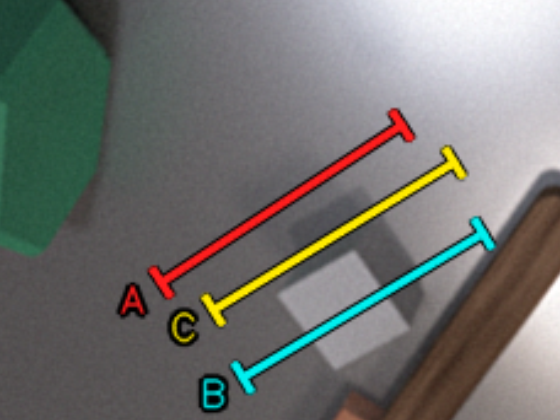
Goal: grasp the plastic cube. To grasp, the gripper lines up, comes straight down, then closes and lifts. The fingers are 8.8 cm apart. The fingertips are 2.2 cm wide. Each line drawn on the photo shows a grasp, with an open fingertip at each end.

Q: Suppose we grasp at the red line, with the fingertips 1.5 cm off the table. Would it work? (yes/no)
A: no
